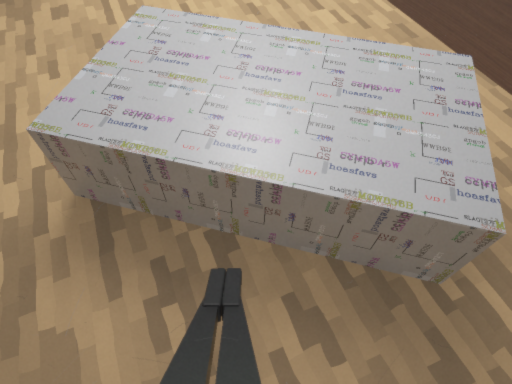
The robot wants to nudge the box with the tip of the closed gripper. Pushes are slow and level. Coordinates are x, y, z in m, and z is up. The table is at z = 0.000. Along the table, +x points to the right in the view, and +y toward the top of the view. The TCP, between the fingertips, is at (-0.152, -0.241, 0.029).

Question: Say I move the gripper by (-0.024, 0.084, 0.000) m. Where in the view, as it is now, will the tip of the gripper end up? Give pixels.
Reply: (192, 140)

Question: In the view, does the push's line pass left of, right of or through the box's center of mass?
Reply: Left of it

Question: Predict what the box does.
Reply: It slides, and turns clockwise by about 20° (seen from above).

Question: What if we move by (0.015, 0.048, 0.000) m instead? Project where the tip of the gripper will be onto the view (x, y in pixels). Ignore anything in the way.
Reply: (258, 189)
